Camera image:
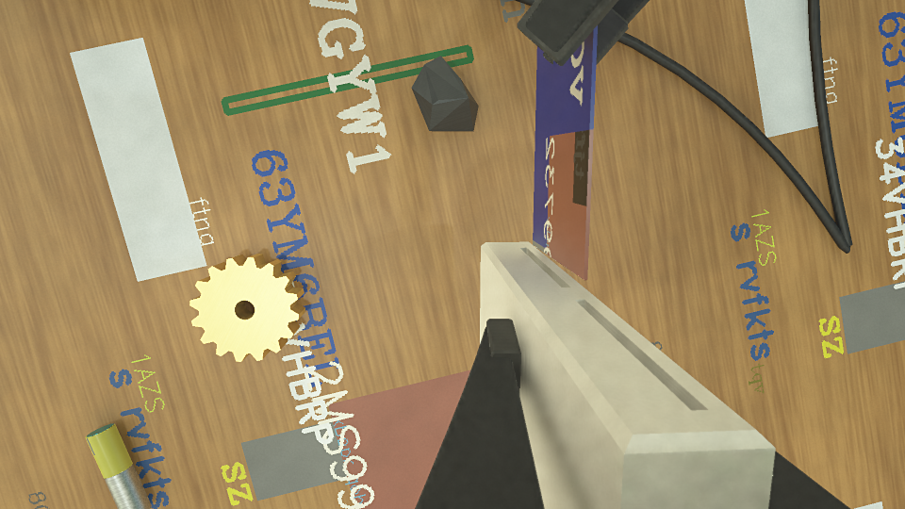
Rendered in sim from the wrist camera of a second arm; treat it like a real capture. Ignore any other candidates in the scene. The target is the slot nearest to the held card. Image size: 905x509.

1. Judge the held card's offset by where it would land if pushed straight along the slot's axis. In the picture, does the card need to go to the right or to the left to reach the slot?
It needs to go to the left.
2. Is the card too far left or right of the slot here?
right
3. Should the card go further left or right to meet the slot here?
left
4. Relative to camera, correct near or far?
Far
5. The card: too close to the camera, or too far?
Too close
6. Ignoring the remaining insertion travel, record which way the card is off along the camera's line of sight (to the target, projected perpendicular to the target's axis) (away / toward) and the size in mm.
Toward, 10.3 mm
